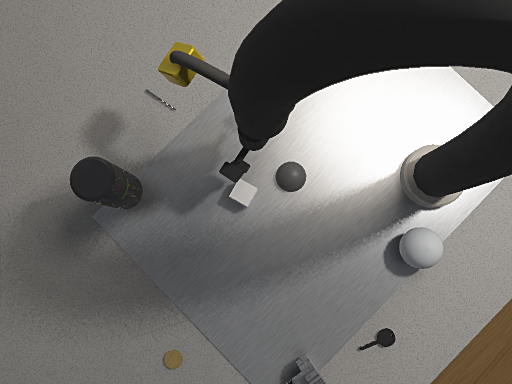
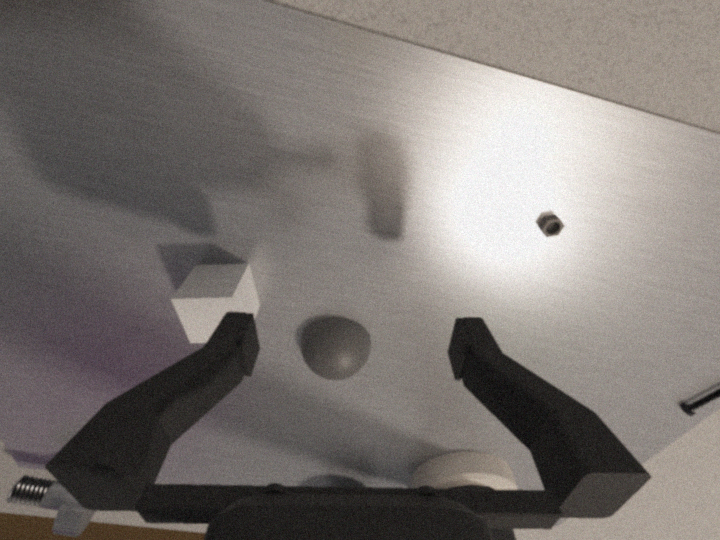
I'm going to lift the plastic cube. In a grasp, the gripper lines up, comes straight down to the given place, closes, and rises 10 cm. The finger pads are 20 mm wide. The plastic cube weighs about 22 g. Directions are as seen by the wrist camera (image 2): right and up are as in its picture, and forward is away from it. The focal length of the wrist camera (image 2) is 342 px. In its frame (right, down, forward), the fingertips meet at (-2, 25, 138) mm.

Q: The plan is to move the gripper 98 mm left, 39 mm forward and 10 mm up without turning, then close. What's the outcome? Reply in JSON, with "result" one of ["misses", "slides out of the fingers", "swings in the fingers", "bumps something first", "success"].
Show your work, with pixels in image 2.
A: Open fingertips: (89, 297) and (241, 301)
Their height above the table: 16 mm
Way in: a finger hits the plastic cube at (234, 302).
Answer: {"result": "bumps something first"}

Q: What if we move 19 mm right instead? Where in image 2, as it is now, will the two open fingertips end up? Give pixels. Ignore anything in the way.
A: (303, 330) and (497, 335)

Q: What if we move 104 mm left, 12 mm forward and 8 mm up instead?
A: (27, 307) and (206, 311)

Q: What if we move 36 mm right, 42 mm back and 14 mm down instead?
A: (342, 406) and (620, 412)

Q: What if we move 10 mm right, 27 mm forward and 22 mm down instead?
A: (294, 366) and (456, 370)
